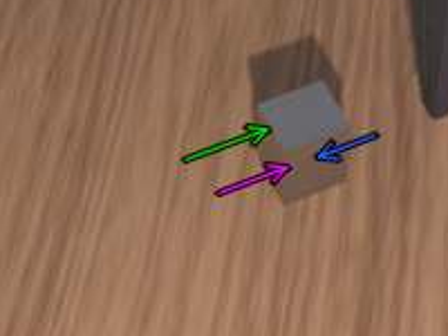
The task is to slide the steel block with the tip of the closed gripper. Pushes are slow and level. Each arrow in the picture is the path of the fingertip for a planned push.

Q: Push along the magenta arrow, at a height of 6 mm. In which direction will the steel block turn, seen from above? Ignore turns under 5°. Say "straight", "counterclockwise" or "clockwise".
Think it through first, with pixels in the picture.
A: The push goes from [218, 193] to [286, 167].
In the picture, it goes mostly right.
The center of mass is at [302, 143]. Projected to the push's height, it's at [302, 161].
The push's line passes through the center of mass.
Pushing right, through the center of mass, slides it with almost no turn.
Answer: straight
